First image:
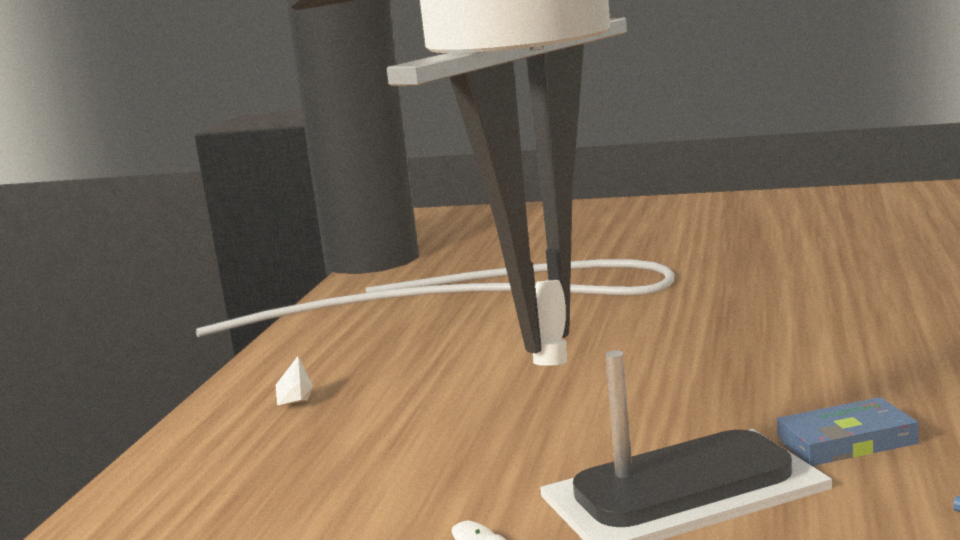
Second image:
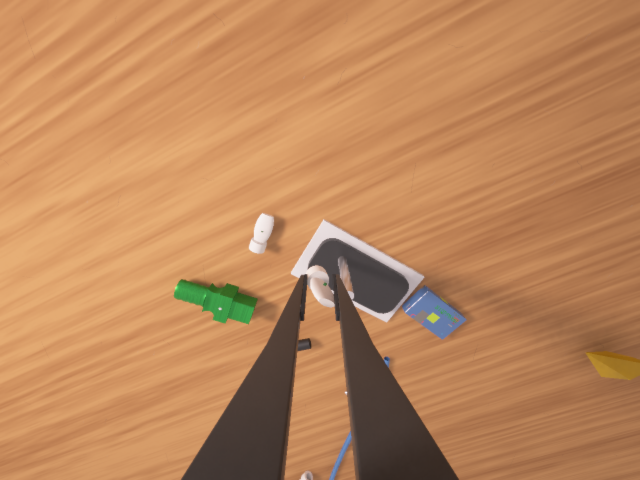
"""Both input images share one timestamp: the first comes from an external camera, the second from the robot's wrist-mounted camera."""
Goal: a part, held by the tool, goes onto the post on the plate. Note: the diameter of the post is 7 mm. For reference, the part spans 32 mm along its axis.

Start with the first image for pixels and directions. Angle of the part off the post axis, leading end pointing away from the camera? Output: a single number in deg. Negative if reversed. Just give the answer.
-11

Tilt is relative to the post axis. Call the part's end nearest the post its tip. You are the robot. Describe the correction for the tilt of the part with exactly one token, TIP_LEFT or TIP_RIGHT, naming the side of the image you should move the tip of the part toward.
TIP_RIGHT

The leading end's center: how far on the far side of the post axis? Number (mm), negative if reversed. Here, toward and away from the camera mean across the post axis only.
-7.3

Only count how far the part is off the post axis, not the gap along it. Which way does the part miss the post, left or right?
left

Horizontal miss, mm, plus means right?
-24.9 mm

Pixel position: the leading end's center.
(550, 362)

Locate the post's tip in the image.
(614, 353)

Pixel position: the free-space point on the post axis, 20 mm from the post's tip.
(610, 305)

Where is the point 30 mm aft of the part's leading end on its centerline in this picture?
(548, 285)

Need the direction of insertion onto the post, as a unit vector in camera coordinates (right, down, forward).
[0.11, 0.95, 0.28]

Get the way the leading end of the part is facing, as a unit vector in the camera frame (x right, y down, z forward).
[0.03, 0.99, 0.11]

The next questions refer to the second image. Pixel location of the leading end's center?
(315, 275)

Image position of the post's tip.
(348, 295)

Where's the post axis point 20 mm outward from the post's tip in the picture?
(352, 315)

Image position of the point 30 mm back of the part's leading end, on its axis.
(326, 301)

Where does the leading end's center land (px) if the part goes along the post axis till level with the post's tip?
(315, 274)

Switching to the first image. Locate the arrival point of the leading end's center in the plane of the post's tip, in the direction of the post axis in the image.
(550, 366)
